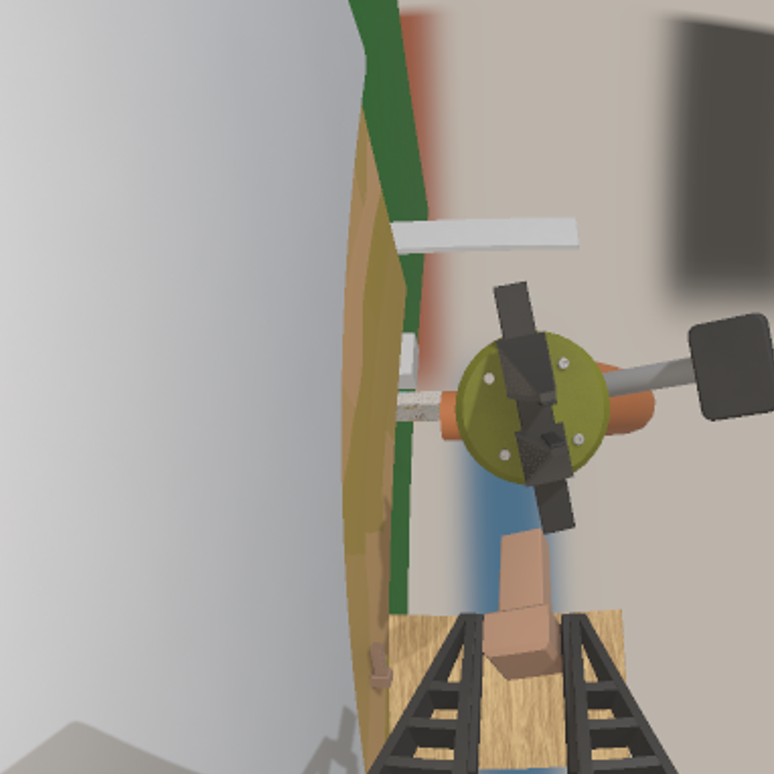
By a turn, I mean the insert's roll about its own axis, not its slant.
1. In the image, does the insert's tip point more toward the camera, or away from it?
away

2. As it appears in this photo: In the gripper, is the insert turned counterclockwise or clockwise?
counterclockwise

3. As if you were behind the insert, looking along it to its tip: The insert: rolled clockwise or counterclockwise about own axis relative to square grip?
counterclockwise

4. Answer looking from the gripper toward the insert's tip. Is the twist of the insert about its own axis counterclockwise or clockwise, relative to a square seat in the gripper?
counterclockwise

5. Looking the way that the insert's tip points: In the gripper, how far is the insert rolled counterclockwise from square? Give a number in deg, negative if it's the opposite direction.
18
